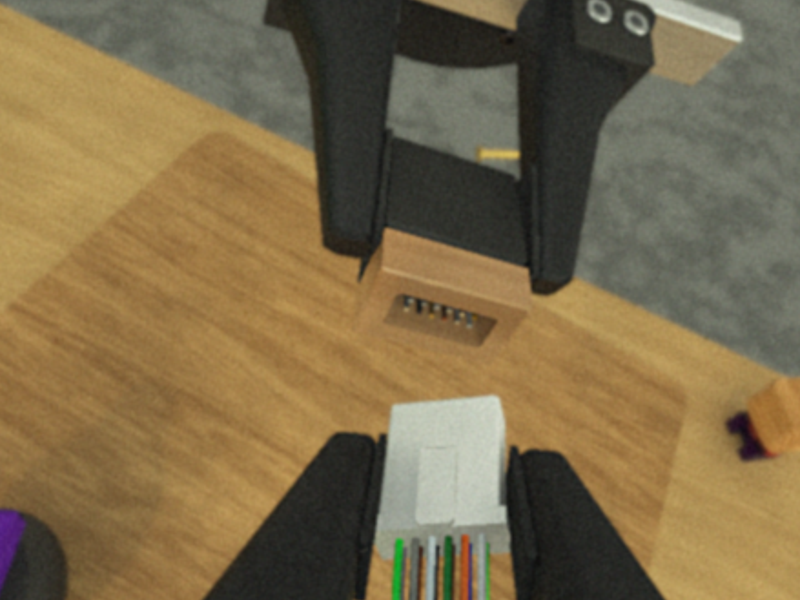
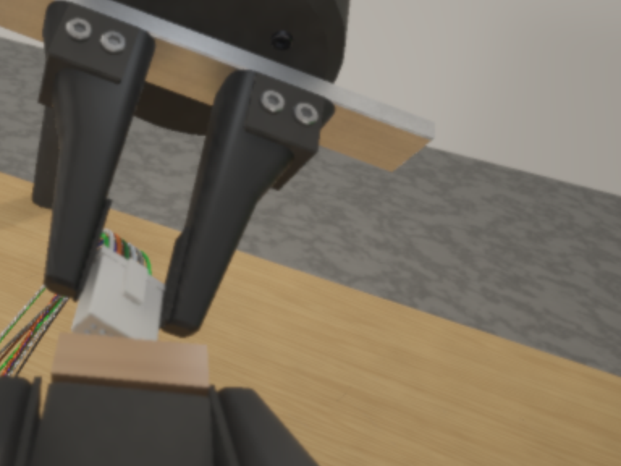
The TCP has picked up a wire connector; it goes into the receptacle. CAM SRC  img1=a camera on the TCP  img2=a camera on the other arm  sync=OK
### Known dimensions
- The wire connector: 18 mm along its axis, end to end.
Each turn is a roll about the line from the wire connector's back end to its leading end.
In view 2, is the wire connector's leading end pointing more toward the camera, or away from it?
Toward
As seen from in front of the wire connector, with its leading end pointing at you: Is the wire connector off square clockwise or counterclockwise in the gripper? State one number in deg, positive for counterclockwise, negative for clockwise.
-17
